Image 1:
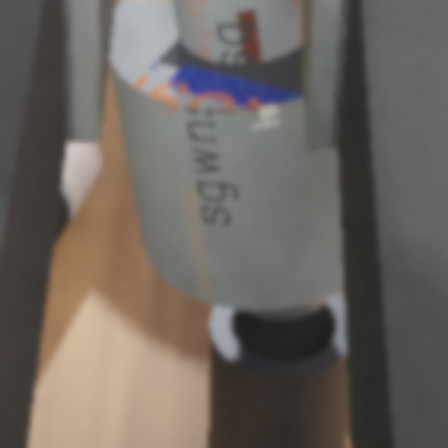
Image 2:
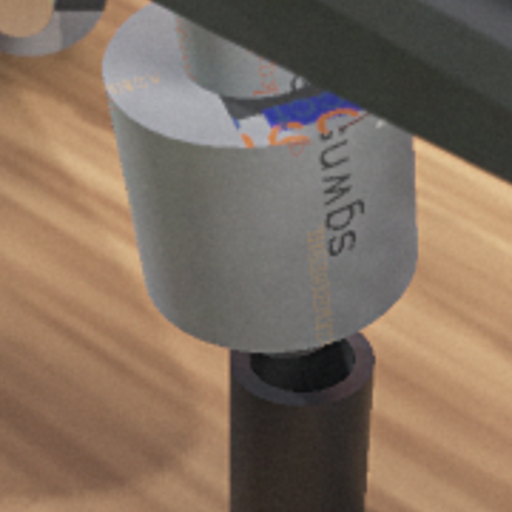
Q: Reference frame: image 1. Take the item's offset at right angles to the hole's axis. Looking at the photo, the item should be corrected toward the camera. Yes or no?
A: Yes

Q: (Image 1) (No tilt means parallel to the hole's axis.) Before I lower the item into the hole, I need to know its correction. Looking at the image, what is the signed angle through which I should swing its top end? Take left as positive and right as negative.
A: -8°
